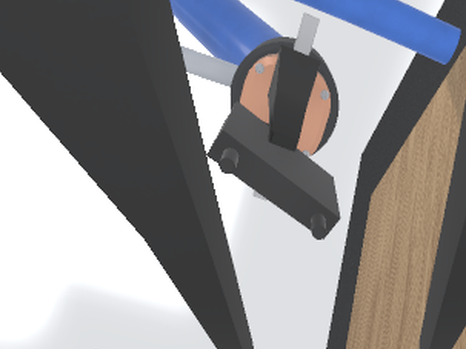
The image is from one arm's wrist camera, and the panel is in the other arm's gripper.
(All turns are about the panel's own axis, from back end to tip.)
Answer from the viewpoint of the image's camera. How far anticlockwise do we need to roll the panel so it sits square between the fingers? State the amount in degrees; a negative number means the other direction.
18

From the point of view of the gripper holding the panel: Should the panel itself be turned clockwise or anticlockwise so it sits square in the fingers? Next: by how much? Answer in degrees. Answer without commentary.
18 deg clockwise
